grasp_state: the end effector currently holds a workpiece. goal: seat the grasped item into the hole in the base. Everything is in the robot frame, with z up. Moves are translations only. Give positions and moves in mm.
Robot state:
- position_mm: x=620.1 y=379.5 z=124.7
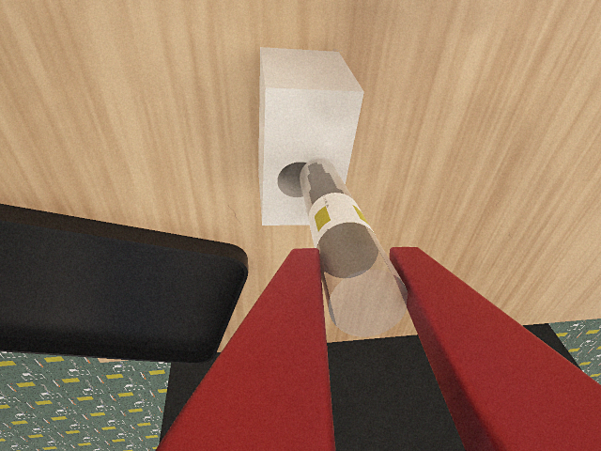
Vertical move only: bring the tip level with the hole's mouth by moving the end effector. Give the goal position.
x=620.1 y=379.5 z=121.0
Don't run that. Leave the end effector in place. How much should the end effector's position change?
x=0.0 y=0.0 z=0.0
